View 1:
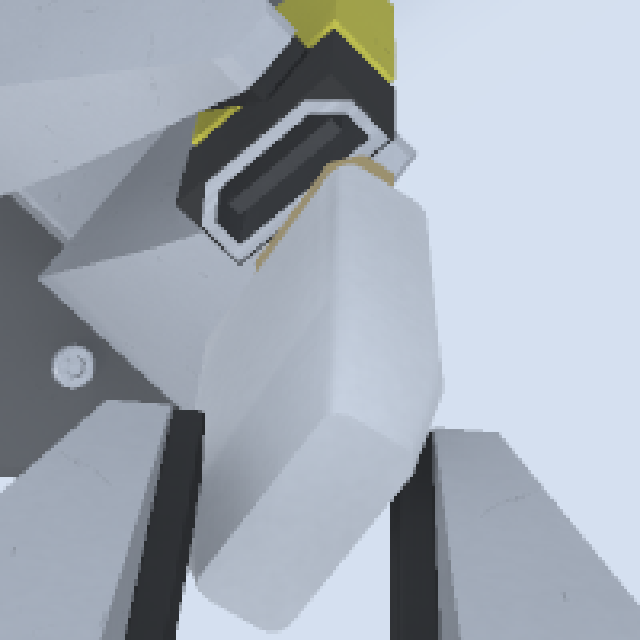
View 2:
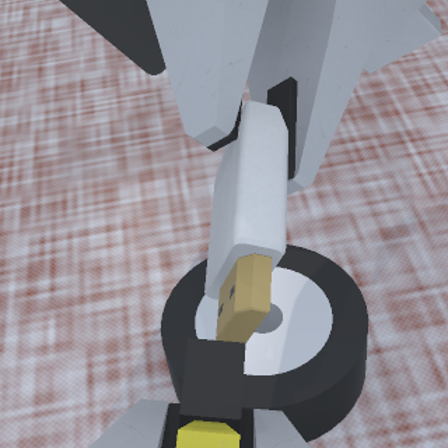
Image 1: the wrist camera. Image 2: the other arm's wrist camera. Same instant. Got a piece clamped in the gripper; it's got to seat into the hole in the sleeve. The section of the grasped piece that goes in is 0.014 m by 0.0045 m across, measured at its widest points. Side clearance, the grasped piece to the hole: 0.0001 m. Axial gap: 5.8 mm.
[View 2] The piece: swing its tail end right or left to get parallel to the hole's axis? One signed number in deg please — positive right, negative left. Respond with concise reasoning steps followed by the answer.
Tip at (239, 330)
30 mm back along its center line: (249, 166)
If it were straight, that would be at (251, 162)
The difference has a component of 1.3 px left
At about 6.06 px/mm, that's 1.3 / 6.06 = 0.2 mm
Its tail end leans asin(0.2 / 30) = 0° that way
So: 0
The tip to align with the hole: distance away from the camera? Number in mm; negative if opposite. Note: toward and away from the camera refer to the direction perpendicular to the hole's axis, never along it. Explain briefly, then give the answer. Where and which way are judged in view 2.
View 2: tip at (239, 330), hole at (214, 364)
View 1: tip at (316, 225), hole at (283, 172)
Let g be the gap along the axis, d the offset away from view 2's camera, and s the offset to the right in view 2
s ≈ 3.1 mm
In view 2 it looks 5.1 mm out along the axis: 0.93 g - 0.36 d + 0.01 s = 5.1
In view 1 it looks 3.0 mm across the axis (right is positive): 0.65 d + 0.76 s = 3.0
Solving: g = 5.8 mm, d = 1.0 mm
So: -1.0
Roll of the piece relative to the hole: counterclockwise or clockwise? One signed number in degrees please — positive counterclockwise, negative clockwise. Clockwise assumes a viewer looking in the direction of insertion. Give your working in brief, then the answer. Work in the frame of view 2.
Across its tip, its midline runs from (224, 327) to (254, 333)
Matched to the hole, that would run from (223, 329) to (255, 331)
So it's rolled about 13° counterclockwise
So: 13
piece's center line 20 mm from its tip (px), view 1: (311, 360)
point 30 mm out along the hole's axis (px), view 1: (256, 382)
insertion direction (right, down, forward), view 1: [0.03, -0.35, 0.94]
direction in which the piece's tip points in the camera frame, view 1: [0.00, -0.32, 0.95]
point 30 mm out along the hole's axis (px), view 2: (229, 186)
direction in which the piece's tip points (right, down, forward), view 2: [-0.07, 0.82, -0.57]
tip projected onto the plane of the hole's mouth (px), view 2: (237, 368)
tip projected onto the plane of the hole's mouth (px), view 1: (319, 191)
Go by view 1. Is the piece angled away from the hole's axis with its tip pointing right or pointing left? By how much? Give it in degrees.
1 degree left
